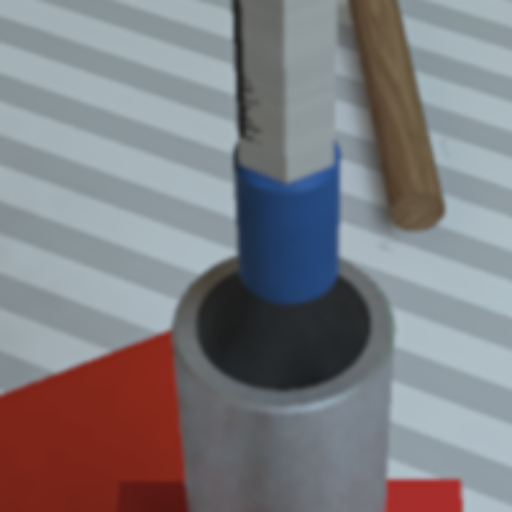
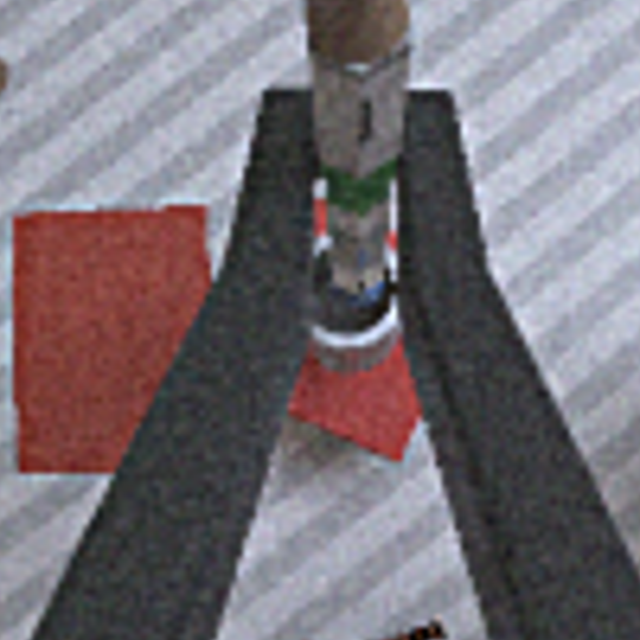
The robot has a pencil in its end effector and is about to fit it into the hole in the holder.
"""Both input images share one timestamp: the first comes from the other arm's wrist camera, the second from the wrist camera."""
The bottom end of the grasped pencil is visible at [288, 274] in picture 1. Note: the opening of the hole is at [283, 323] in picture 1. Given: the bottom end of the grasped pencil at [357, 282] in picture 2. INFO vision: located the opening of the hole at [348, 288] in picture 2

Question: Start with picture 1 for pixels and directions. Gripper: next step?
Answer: It's lined up and straight, so guide it straight in.
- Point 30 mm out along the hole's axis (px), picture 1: [278, 61]
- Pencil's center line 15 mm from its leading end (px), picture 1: [286, 143]
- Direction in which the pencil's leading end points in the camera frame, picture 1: [-0.06, 0.67, 0.74]
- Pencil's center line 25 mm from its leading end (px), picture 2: [357, 257]
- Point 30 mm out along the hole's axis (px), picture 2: [346, 259]
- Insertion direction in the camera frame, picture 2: [-0.02, 0.25, 0.97]
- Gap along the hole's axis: 8 mm
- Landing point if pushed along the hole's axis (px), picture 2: [357, 289]
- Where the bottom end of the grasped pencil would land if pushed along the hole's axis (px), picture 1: [289, 334]
